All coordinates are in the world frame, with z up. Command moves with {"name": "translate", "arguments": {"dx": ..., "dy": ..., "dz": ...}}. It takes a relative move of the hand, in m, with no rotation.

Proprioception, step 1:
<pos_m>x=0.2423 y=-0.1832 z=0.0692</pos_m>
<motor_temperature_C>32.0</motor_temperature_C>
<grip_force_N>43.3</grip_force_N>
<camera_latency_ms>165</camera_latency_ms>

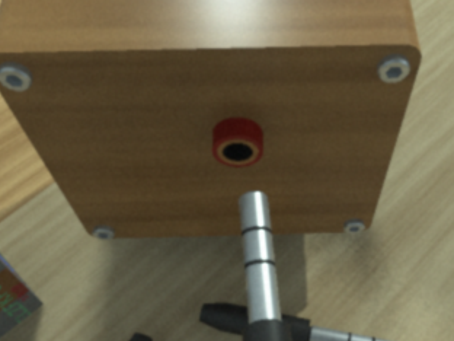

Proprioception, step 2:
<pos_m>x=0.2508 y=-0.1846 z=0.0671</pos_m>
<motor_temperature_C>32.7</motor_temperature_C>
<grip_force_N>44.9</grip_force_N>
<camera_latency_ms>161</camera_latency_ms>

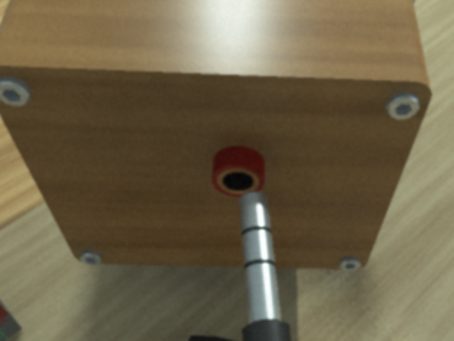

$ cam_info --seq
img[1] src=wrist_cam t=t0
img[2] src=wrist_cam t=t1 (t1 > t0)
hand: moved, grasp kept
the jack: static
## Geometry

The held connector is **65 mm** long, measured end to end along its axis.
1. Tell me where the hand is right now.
x=0.2508 y=-0.1846 z=0.0671
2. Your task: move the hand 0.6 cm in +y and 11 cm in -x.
{"name": "translate", "arguments": {"dx": -0.1100, "dy": 0.0060, "dz": 0.0000}}
